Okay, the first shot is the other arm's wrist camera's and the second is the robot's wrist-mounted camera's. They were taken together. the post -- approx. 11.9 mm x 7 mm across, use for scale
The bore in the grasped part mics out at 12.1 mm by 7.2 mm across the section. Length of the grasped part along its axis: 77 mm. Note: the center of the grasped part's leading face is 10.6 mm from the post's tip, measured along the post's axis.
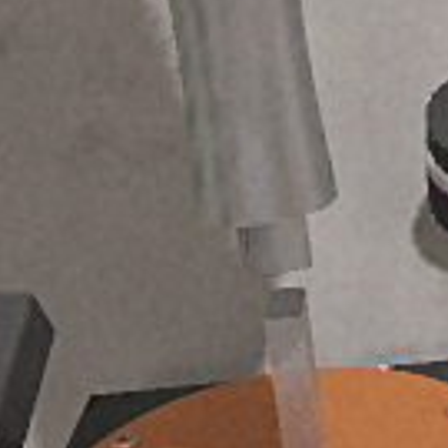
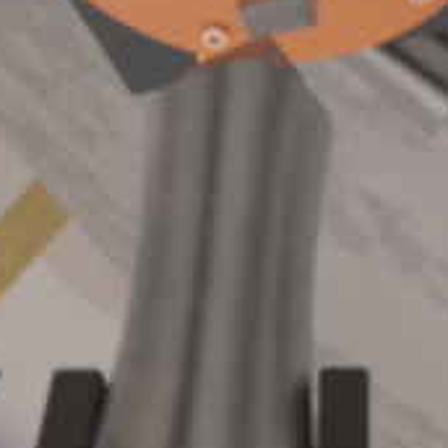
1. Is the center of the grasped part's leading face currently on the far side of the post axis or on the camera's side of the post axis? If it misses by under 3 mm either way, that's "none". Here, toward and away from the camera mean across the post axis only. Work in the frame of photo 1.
Camera's side
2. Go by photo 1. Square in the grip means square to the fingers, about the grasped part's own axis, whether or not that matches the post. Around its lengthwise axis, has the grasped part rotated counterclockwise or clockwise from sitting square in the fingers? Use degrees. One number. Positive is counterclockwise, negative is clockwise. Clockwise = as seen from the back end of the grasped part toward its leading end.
28
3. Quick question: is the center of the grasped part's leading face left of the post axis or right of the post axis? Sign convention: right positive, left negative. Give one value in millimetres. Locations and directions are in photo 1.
-0.7
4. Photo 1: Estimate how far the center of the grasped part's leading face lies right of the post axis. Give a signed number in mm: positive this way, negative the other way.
-0.7
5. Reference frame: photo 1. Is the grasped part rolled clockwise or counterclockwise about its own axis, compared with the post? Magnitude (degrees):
Counterclockwise, 13 deg
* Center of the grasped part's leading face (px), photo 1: (275, 257)
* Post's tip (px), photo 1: (284, 298)
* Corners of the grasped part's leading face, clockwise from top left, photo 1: (239, 247), (299, 235), (313, 267), (249, 280)
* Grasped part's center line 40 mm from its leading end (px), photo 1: (241, 41)
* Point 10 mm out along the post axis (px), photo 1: (278, 249)
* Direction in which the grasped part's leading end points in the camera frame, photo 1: [0.08, 0.94, 0.34]
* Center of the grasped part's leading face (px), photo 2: (245, 74)
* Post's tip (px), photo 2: (276, 22)
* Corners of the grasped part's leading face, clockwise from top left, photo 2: (182, 68), (268, 30), (307, 79), (224, 113)
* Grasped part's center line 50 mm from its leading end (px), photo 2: (217, 343)
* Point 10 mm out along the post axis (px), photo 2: (273, 65)
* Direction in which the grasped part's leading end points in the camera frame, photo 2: [0.01, -0.82, 0.57]
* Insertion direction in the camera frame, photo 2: [0.00, -0.83, 0.56]
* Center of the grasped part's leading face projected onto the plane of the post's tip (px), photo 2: (249, 28)
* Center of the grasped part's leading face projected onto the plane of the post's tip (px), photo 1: (282, 309)
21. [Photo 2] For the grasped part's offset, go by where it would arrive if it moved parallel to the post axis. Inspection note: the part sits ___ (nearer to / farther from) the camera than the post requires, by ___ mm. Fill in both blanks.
Farther from, 1.9 mm
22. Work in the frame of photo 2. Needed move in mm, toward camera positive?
1.9 mm
